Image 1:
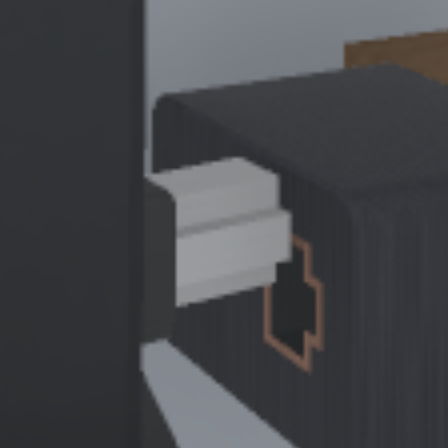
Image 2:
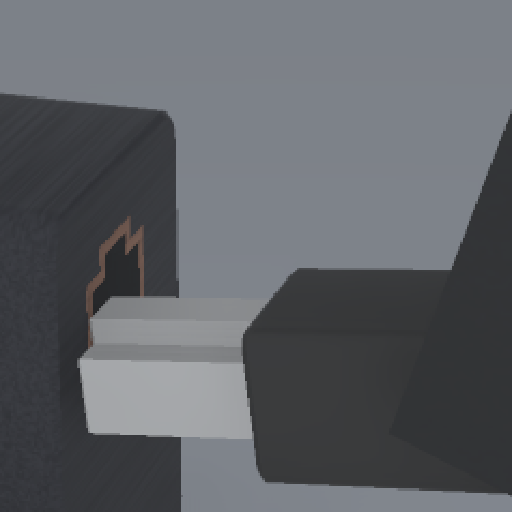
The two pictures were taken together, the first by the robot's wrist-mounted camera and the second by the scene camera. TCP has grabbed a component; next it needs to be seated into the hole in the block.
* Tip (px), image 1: (258, 218)
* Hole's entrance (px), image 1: (286, 293)
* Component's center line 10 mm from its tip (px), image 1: (180, 236)
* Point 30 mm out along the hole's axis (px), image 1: (25, 343)
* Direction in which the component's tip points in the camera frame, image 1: [0.89, -0.09, 0.46]
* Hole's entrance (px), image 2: (116, 301)
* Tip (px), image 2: (107, 367)
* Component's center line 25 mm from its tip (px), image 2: (394, 376)
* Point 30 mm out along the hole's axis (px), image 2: (457, 347)
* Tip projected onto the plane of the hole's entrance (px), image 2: (86, 364)
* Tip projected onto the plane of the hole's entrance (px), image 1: (274, 216)
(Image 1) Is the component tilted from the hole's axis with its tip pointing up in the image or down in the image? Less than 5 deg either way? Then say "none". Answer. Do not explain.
none
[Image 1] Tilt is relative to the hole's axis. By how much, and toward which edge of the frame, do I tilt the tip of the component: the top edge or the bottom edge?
2° toward the bottom edge
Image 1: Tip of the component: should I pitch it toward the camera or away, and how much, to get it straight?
Toward, 7°
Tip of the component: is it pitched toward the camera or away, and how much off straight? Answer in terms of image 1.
Away, 7°
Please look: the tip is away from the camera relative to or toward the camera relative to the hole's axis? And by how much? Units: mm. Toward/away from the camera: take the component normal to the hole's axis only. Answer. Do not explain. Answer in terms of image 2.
Toward, 6 mm
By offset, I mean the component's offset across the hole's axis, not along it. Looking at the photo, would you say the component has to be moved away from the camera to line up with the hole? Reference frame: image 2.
Yes
